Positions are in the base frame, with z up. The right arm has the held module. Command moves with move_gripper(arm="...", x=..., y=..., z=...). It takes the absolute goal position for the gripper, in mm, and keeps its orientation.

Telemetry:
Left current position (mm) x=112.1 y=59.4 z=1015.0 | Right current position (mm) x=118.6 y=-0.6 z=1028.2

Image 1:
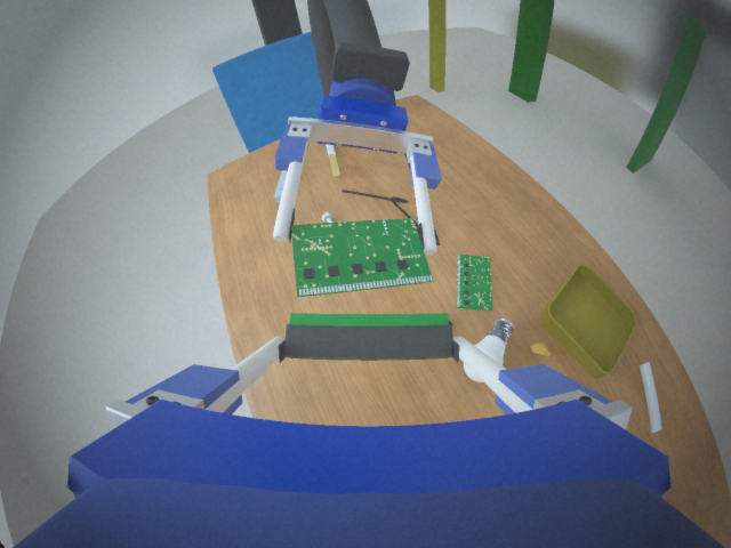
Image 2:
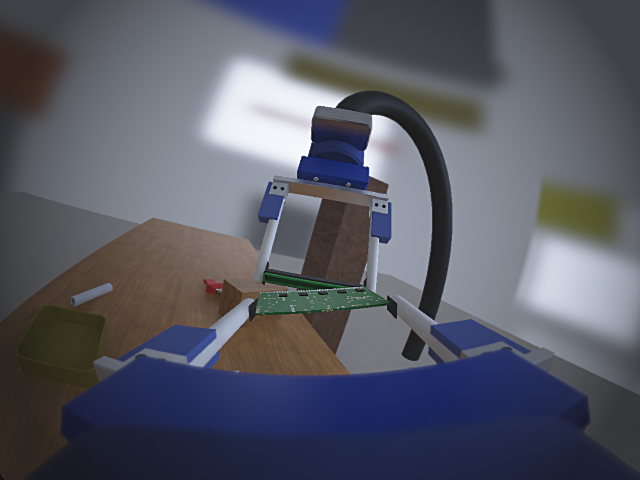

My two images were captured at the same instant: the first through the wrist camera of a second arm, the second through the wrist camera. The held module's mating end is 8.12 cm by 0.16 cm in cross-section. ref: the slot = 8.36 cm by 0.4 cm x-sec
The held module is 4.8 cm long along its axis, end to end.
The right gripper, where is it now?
x=118.6 y=-0.6 z=1028.2
